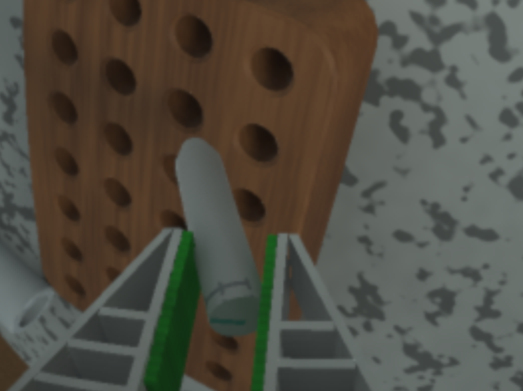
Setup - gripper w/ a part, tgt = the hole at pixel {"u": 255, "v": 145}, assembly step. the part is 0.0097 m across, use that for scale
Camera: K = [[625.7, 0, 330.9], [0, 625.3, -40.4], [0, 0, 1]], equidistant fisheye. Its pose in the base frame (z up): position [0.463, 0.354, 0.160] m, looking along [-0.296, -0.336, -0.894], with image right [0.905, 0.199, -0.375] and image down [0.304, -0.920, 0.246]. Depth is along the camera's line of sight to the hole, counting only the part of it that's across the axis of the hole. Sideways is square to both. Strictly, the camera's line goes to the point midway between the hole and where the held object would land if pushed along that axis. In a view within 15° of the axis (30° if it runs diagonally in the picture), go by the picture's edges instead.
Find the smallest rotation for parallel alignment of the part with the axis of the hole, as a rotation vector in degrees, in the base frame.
[6, -40, 0]

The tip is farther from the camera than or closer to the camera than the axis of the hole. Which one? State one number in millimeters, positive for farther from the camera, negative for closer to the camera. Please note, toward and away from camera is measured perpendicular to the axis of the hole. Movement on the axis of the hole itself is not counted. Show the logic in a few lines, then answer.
Tip at (194, 148), hole at (255, 145)
Gap along the axis ≈ 11.1 mm
Pushed straight in, it lands at (221, 125)
Its miss has a component of 10.6 px farther from the camera
Scale that way ≈ 3.19 px/mm
Offset = 10.6 / 3.19 = 3.3 mm
So: 3.3

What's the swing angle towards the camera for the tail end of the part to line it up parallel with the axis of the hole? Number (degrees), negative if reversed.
-27

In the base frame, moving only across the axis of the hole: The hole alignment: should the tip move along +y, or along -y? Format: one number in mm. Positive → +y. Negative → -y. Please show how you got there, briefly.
Move down in the image ≈ 8.6 mm, along [0.88, -0.48, 0.00]
Move farther from the camera ≈ -3.3 mm, along [-0.48, -0.88, 0.00]
y: 8.6 × -0.48 + -3.3 × -0.88 = -1.2 mm
So: -1.2

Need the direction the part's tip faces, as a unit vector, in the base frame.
[-0.64, -0.09, -0.76]

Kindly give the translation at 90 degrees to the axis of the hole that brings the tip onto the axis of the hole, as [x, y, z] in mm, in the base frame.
[9.1, -1.2, 0.0]

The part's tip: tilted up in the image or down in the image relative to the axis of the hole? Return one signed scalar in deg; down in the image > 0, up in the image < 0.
-31

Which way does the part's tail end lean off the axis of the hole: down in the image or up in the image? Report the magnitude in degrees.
31° down
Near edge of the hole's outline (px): (268, 134)
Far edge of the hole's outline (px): (243, 155)
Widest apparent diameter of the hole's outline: 45 px
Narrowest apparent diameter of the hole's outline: 32 px
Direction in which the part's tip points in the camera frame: [-0.32, -0.30, 0.90]
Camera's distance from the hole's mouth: 14.2 cm
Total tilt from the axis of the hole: 41°
